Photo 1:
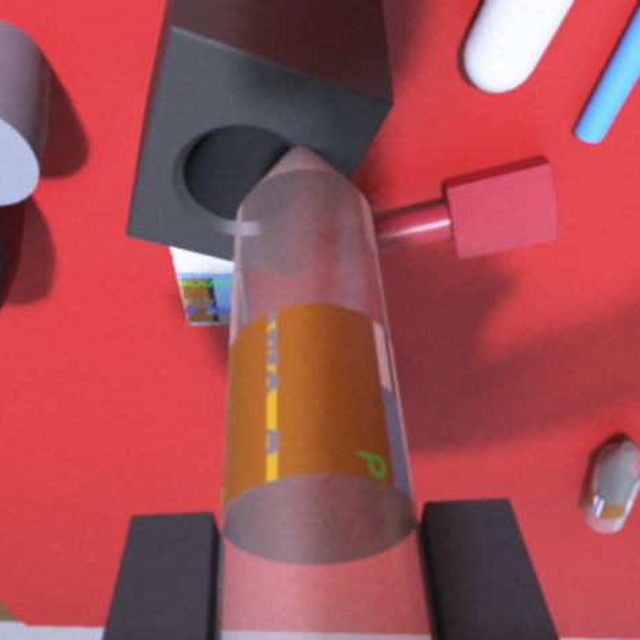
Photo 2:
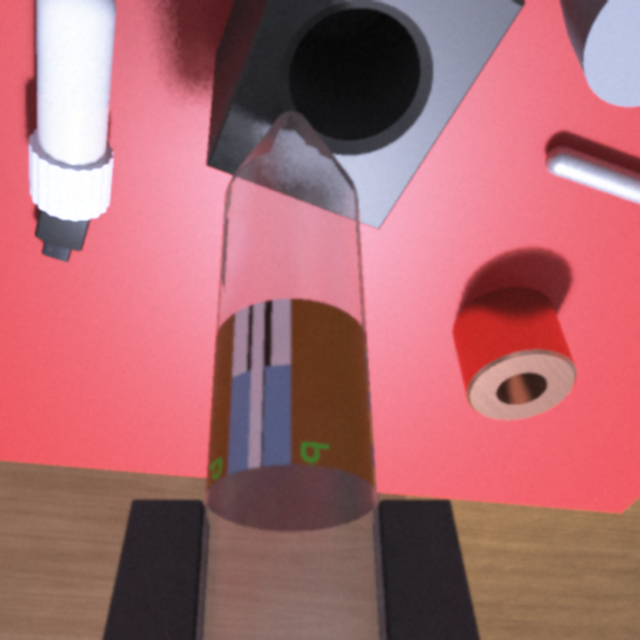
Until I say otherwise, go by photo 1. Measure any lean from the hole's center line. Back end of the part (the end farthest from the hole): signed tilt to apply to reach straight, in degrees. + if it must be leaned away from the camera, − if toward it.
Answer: 8°

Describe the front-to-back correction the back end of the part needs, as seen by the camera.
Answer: Leaning away from the camera

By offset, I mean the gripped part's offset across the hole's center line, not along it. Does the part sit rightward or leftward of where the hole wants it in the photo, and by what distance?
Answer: Rightward, 11.0 mm

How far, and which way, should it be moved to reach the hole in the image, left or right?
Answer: 11.0 mm left

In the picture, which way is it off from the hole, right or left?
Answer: right

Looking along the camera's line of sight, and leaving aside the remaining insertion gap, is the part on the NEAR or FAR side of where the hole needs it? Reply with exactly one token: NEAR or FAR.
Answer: NEAR
